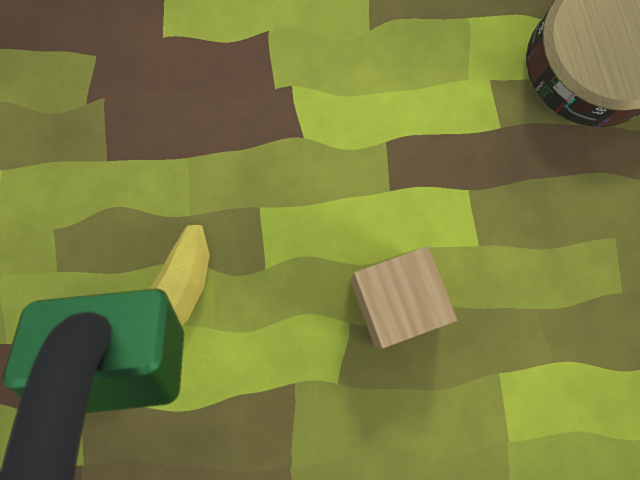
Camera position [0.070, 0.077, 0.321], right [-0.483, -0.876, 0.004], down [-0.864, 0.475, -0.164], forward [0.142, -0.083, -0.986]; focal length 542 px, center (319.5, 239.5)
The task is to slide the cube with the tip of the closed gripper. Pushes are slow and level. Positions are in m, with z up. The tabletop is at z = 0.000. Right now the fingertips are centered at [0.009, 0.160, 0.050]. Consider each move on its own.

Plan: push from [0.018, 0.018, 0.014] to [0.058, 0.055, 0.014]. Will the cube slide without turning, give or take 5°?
No.

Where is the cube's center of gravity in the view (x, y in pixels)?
[399, 298]

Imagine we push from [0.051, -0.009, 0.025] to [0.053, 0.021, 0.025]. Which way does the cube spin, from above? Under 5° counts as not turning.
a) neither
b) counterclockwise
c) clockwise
c

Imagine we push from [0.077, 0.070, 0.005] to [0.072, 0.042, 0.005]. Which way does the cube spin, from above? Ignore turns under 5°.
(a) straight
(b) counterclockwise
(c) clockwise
c

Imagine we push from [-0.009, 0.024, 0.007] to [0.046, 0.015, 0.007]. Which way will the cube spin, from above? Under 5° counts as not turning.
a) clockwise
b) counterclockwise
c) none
b

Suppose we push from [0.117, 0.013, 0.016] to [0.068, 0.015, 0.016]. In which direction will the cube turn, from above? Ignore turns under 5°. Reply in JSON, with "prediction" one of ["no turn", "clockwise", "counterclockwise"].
{"prediction": "clockwise"}

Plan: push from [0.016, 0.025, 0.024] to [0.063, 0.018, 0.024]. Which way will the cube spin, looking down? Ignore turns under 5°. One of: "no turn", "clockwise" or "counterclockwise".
counterclockwise

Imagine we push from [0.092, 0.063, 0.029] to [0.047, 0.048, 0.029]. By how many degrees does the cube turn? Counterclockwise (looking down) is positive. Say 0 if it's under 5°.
21

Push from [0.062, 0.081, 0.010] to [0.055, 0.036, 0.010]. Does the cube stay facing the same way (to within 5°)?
No

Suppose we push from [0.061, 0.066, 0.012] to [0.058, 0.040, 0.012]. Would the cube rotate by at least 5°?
Yes.

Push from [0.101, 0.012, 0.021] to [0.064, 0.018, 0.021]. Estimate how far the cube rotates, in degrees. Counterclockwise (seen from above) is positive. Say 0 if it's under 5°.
-26
